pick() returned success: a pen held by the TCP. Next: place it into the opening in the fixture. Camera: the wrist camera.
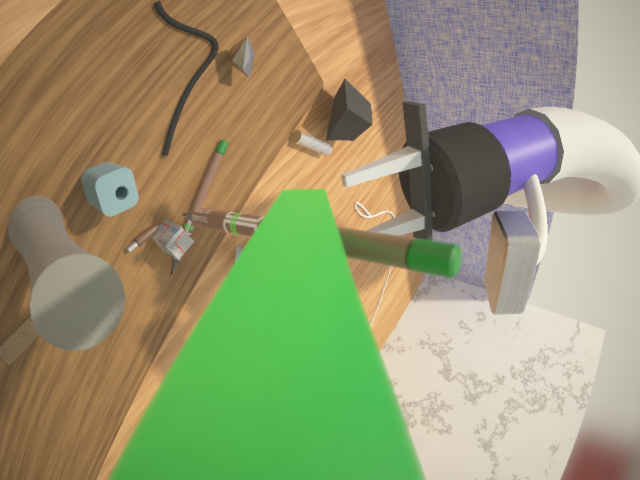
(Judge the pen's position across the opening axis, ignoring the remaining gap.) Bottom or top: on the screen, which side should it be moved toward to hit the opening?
bottom

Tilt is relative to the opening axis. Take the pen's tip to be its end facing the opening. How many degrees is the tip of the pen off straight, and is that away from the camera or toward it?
4.3°, away from the camera

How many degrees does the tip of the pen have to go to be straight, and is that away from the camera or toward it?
4.3°, toward the camera

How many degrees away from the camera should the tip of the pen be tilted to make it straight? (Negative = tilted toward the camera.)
-4.3°

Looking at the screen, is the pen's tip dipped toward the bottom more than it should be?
Yes

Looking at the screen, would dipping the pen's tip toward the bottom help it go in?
No

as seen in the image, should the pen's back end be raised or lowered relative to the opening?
it should be lowered.

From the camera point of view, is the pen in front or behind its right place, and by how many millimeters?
Behind, 1.7 mm
